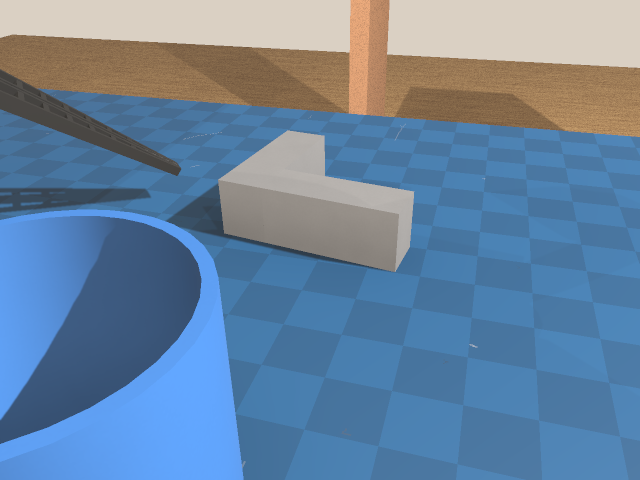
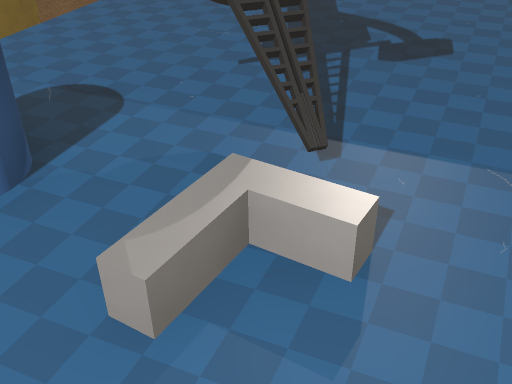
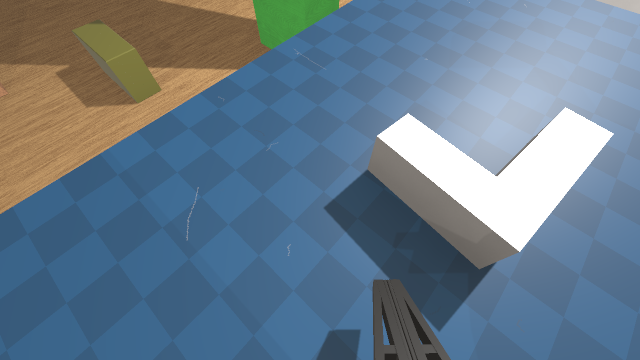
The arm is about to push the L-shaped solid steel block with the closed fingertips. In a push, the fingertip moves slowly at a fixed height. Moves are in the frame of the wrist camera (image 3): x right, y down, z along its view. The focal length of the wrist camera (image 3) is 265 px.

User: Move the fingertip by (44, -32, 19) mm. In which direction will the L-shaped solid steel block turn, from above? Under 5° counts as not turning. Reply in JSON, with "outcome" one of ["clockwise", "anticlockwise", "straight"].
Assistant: {"outcome": "straight"}
